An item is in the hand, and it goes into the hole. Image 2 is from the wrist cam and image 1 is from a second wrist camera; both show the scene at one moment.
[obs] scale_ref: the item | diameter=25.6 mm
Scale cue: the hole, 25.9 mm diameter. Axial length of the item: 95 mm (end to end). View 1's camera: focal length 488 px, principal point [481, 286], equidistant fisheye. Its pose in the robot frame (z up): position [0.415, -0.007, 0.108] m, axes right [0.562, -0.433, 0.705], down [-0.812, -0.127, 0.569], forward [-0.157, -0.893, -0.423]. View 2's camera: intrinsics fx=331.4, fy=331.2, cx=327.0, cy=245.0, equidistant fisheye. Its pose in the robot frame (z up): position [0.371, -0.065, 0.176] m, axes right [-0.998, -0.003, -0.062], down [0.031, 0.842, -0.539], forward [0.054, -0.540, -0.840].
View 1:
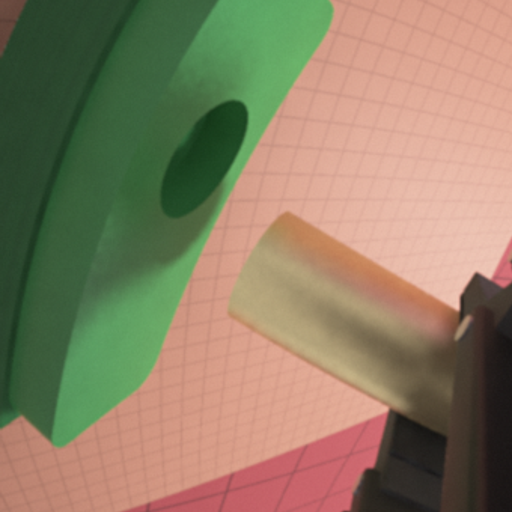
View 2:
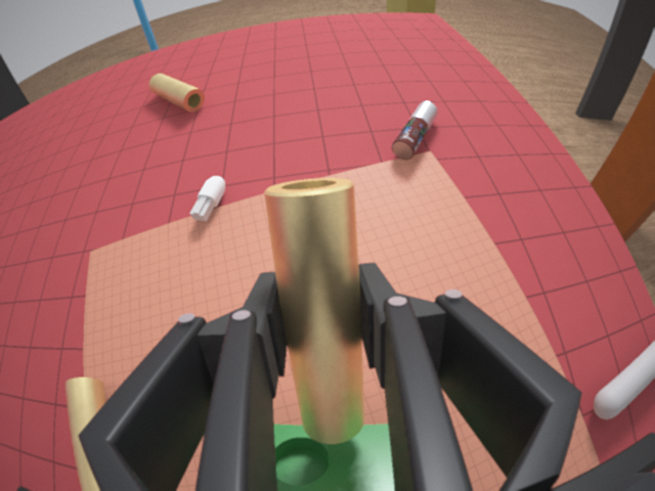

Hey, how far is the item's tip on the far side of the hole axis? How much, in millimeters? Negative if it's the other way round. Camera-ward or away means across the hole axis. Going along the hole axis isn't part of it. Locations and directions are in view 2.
7

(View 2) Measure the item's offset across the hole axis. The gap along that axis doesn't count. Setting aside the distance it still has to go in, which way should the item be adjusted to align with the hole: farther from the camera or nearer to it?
Nearer

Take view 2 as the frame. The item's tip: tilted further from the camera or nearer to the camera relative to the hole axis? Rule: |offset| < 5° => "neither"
neither

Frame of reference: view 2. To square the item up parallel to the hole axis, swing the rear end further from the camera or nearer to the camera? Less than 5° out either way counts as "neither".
neither

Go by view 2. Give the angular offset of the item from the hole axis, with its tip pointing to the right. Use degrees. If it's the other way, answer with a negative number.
1
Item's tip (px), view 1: [259, 264]
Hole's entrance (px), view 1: [206, 160]
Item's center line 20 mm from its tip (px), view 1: [339, 311]
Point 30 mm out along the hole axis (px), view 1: [330, 243]
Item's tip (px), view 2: [333, 420]
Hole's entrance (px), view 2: [299, 460]
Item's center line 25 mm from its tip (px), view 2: [328, 377]
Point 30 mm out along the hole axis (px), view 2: [290, 420]
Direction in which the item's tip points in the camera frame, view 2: [0.08, 0.94, 0.33]
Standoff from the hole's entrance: 17 mm
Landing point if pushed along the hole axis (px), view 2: [334, 442]
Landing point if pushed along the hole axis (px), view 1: [198, 221]
